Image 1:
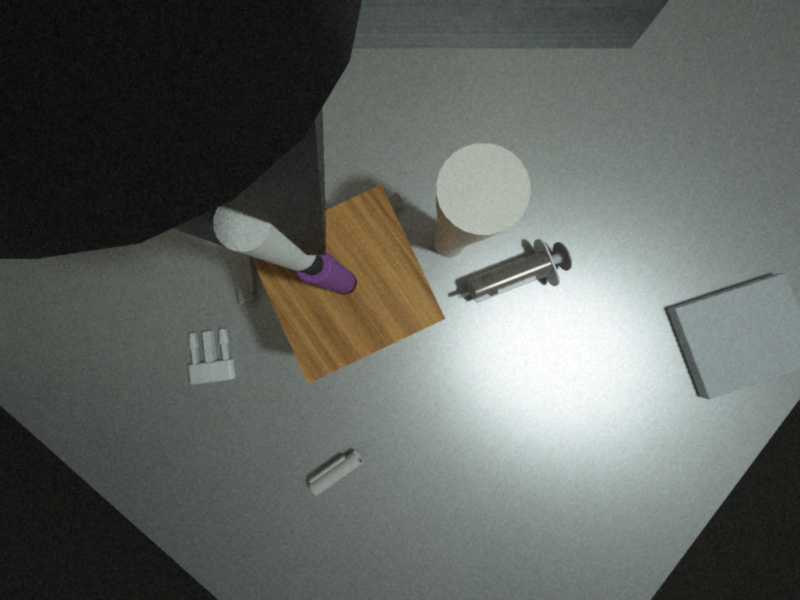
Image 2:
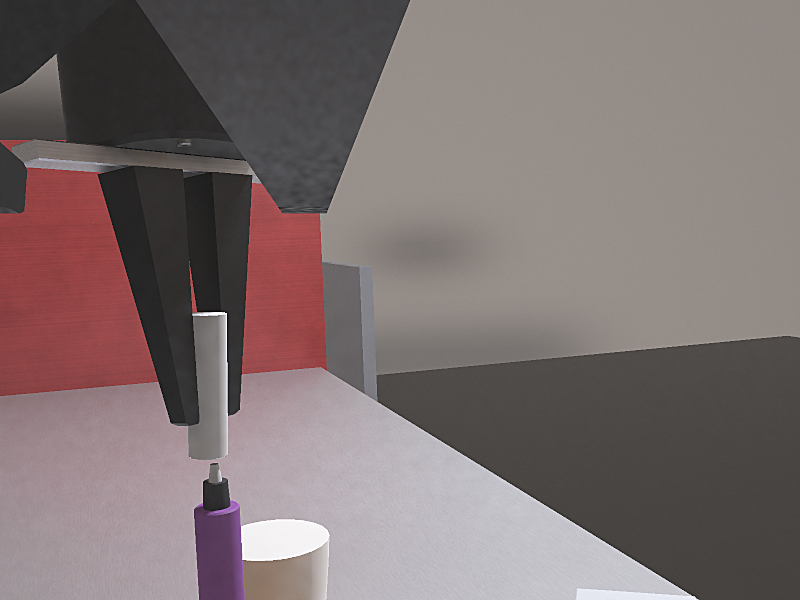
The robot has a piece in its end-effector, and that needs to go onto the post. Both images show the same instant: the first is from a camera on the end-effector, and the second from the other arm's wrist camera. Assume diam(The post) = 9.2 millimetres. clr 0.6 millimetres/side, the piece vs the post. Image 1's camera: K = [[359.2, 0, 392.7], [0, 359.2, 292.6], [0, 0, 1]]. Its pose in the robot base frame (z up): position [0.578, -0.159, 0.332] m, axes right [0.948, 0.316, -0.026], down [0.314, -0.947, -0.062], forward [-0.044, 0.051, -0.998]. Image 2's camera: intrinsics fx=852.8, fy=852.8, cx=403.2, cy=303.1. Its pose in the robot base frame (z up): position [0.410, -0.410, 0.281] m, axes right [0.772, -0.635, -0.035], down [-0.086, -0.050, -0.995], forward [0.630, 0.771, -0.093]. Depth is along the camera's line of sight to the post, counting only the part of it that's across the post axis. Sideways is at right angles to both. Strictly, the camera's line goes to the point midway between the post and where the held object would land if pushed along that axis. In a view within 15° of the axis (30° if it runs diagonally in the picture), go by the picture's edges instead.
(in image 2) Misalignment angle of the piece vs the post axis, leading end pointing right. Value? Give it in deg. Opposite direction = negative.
-3

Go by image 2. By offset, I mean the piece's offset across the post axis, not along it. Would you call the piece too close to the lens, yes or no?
No

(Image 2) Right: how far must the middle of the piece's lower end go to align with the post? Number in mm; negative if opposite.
+1.8
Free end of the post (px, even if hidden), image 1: x=302, y=258
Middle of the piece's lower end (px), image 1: x=298, y=252
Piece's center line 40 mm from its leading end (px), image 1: x=255, y=229
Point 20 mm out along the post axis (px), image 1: x=284, y=248
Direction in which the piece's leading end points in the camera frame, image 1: [0.00, 0.03, 1.00]
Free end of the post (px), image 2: x=214, y=464
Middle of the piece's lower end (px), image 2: x=208, y=455
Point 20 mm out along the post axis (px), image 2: x=210, y=405
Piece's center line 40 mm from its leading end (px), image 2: x=206, y=337
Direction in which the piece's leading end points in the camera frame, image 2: [-0.01, 1.00, 0.09]
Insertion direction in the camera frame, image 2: [0.04, 1.00, 0.09]
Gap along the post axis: 3.0 mm
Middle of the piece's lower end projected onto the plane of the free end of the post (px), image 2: x=208, y=464
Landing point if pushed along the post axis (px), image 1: x=300, y=253

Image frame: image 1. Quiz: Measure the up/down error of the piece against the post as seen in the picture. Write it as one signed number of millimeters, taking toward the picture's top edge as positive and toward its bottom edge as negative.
+1.1 mm

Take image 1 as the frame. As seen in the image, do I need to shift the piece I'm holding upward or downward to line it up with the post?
downward
